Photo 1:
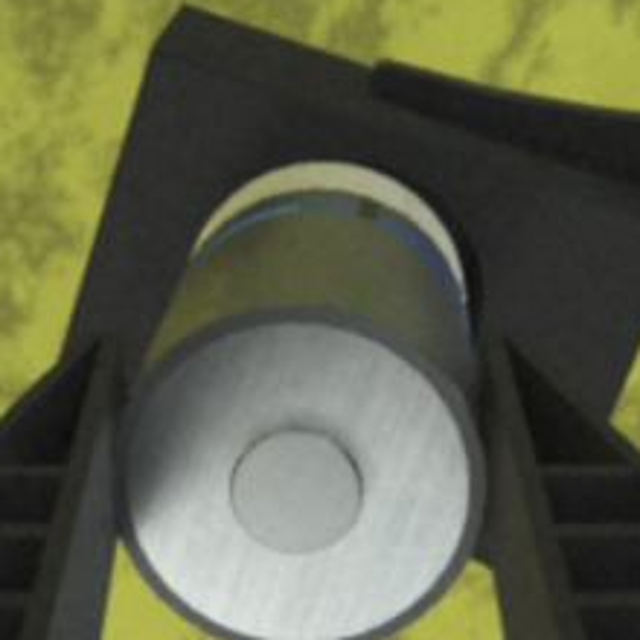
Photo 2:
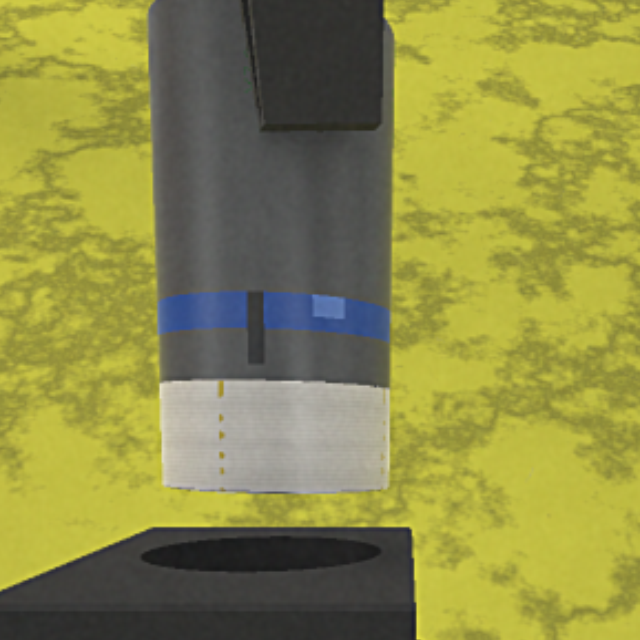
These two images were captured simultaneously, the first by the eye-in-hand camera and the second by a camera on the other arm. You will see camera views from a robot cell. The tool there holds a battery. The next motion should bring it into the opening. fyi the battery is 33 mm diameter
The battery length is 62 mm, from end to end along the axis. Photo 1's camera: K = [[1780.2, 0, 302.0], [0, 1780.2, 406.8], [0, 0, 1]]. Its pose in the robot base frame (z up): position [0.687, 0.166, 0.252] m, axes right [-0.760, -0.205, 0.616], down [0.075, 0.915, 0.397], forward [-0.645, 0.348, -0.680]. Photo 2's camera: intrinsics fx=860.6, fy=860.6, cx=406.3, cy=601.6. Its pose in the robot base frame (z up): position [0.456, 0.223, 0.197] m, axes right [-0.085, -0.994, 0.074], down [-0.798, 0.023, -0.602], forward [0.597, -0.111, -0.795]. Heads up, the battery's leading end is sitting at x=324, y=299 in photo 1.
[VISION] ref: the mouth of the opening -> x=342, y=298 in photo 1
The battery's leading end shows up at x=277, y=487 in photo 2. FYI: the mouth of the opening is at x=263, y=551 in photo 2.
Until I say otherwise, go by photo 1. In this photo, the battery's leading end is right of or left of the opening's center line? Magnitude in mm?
Left, 2.2 mm

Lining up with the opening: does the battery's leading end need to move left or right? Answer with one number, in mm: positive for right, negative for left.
2.2

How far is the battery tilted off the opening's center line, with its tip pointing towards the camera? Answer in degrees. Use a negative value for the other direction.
-1

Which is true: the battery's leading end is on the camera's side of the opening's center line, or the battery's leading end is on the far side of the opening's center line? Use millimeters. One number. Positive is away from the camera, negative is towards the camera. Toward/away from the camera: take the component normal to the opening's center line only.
-2.6

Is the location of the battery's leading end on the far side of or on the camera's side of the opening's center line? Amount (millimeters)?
Camera's side, 2.6 mm

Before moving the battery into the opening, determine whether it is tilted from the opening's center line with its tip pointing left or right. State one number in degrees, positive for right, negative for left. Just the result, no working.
1
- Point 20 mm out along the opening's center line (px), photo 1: x=339, y=349
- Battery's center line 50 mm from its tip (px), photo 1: x=303, y=444
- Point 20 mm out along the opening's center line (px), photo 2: x=259, y=413
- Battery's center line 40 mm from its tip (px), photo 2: x=275, y=199
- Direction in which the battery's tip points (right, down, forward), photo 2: [-0.02, 0.98, 0.18]
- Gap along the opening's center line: 9.2 mm
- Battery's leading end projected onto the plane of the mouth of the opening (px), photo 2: x=279, y=549
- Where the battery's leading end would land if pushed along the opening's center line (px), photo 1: x=326, y=277
